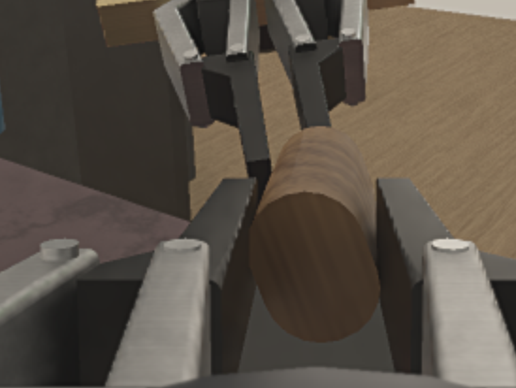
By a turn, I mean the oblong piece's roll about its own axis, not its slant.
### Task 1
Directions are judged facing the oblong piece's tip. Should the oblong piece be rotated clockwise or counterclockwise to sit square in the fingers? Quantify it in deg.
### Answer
Counterclockwise, 20.0 degrees

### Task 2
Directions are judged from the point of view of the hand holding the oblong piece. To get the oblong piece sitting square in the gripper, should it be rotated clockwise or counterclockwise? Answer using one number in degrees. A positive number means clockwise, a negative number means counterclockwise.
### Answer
20.0

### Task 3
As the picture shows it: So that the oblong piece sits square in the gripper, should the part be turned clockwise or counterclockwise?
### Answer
Clockwise
